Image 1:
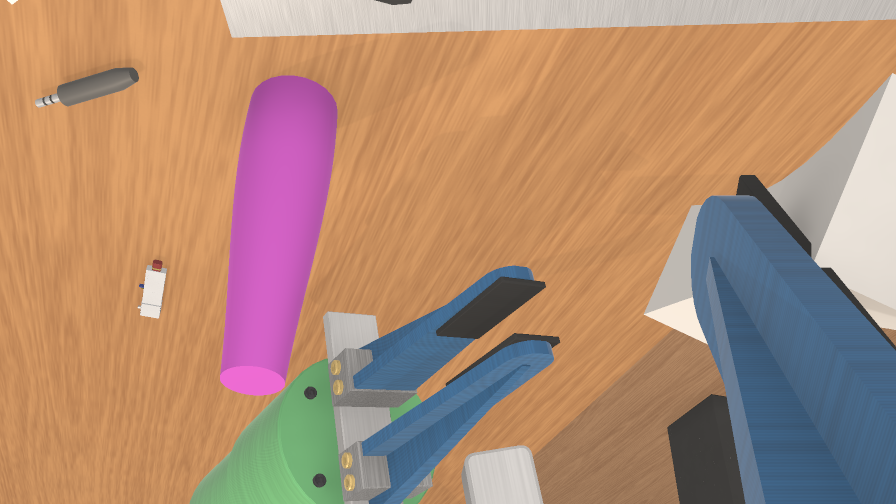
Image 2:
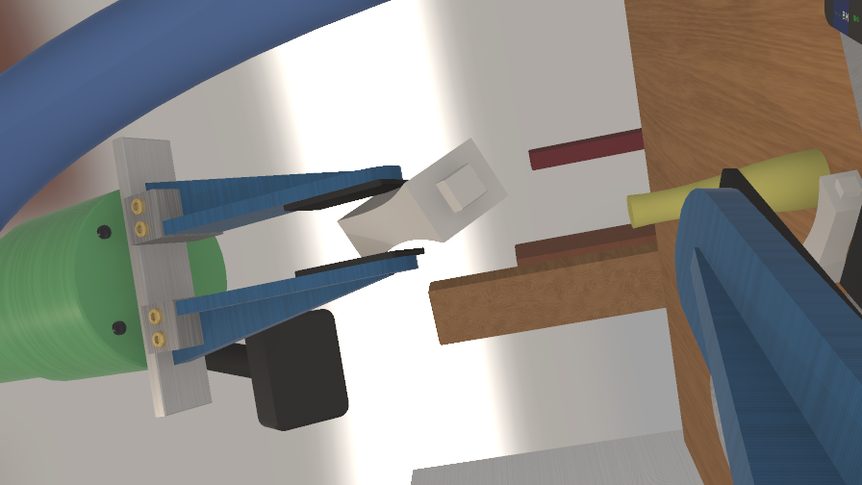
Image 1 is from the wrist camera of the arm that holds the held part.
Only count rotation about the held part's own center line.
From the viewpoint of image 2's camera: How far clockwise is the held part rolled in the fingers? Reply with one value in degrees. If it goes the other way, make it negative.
-25
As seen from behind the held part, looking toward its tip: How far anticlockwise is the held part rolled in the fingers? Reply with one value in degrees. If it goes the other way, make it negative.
-25
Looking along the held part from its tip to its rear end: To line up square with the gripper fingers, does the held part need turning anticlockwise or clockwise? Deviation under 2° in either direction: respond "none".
clockwise
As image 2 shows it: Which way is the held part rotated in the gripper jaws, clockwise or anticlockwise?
anticlockwise
